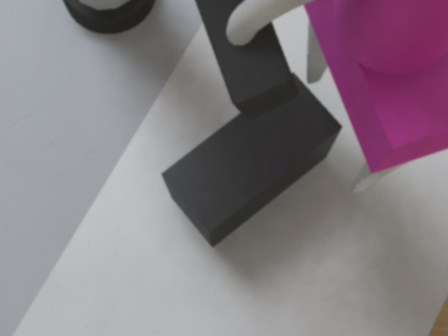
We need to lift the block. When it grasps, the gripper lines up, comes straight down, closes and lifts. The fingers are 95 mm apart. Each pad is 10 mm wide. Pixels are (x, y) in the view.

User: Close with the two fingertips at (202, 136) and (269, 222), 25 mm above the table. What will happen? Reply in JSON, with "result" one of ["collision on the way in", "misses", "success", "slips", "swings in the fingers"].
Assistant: {"result": "success"}
